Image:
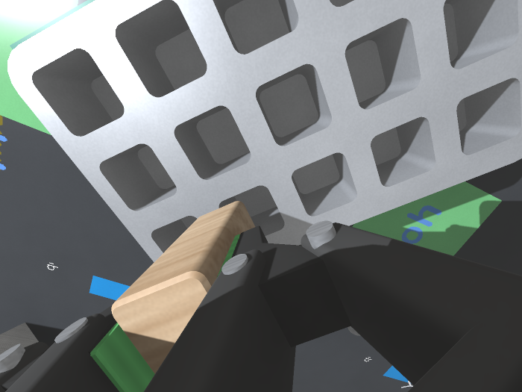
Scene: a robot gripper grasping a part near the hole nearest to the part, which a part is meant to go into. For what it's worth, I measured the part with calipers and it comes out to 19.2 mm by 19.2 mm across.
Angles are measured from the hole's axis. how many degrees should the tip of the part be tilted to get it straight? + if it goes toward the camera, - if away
+7°
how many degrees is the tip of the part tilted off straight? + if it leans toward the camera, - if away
-7°
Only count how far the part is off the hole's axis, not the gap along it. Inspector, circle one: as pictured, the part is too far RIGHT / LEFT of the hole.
Left
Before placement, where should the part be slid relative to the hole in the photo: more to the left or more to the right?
It should be slid more to the right.
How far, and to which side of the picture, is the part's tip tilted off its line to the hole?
4° to the right
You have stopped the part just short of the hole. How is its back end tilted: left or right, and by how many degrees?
Left, 4°
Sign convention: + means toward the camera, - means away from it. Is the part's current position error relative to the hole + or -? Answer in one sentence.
The error is -.
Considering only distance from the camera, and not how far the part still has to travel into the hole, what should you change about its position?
Move it closer to the camera
